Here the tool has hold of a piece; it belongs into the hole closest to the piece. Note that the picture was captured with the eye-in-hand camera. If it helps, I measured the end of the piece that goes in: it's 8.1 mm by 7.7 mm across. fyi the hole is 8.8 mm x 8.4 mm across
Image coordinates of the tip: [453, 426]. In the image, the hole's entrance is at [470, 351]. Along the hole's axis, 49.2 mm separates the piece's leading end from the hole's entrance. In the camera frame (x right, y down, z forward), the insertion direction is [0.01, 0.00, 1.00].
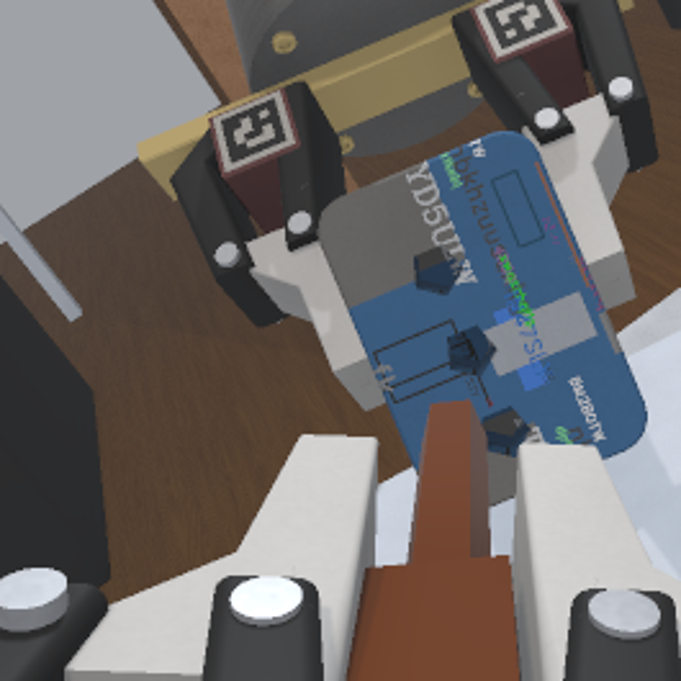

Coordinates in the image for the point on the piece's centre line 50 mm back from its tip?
[443, 634]
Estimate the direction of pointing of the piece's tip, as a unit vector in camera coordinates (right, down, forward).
[0.01, -0.09, 1.00]
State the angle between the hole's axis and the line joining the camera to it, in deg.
9.9 deg
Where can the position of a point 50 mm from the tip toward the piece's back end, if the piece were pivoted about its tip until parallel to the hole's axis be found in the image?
[443, 578]
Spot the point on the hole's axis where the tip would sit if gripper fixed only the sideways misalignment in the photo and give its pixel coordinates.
[470, 420]
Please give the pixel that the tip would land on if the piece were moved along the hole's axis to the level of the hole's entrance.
[458, 356]
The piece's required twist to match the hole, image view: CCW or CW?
CCW
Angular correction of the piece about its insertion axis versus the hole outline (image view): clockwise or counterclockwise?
counterclockwise
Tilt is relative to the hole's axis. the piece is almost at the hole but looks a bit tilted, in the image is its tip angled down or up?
its tip is angled up.
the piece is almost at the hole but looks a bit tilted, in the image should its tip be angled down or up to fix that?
its tip should be angled down.
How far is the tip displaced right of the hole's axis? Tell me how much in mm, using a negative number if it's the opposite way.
-2.1
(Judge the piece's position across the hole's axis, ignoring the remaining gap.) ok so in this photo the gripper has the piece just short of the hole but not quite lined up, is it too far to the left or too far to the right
too far to the left
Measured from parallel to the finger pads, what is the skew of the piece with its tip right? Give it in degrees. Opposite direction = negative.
0.8
